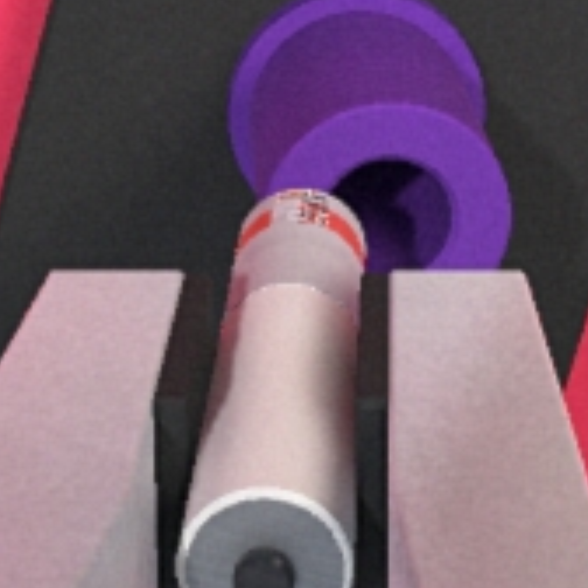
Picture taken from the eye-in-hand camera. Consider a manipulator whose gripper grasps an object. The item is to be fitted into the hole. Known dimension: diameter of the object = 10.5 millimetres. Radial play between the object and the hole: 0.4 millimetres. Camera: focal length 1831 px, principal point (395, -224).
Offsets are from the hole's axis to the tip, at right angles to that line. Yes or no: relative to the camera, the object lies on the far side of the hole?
No
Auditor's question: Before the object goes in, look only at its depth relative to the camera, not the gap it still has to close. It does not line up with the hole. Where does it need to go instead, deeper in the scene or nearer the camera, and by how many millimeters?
Deeper in the scene, 2.1 mm
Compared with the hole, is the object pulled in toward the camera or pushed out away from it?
Pulled in
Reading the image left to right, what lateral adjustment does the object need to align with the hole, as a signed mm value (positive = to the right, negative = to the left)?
+7.4 mm
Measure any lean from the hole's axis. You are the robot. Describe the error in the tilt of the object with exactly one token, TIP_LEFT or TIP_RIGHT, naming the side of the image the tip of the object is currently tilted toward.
TIP_RIGHT
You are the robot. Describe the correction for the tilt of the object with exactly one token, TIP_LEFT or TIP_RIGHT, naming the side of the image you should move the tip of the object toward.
TIP_LEFT
